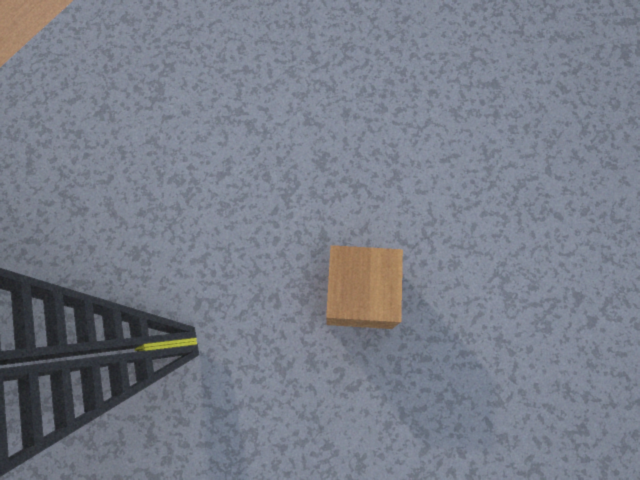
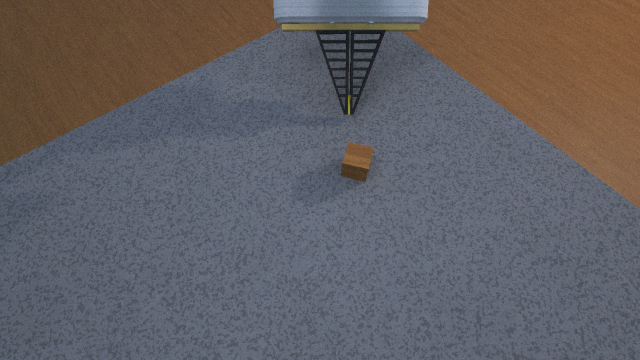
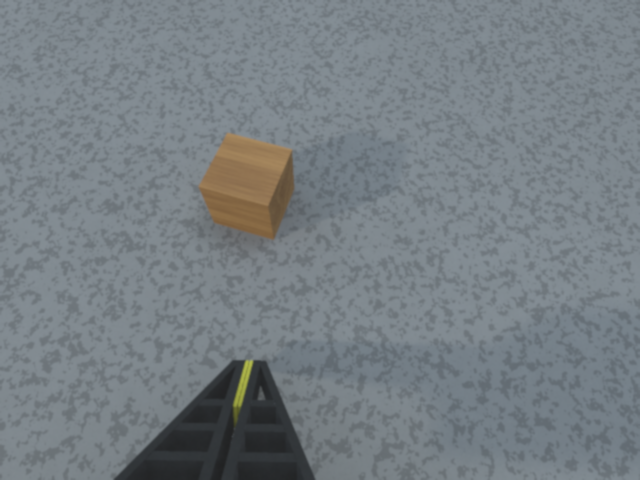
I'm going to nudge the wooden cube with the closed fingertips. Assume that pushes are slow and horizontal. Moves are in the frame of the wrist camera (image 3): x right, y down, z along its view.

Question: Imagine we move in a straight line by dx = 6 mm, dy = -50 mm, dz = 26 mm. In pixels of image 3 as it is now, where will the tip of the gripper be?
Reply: [279, 203]

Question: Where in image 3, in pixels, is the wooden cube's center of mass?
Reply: [251, 187]

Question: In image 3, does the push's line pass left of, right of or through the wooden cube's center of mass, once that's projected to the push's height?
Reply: Right of it

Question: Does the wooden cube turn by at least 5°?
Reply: Yes

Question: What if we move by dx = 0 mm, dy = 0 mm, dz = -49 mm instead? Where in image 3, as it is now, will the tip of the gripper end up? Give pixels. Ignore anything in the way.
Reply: [198, 465]

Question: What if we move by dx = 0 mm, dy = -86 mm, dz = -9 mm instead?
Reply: [243, 57]
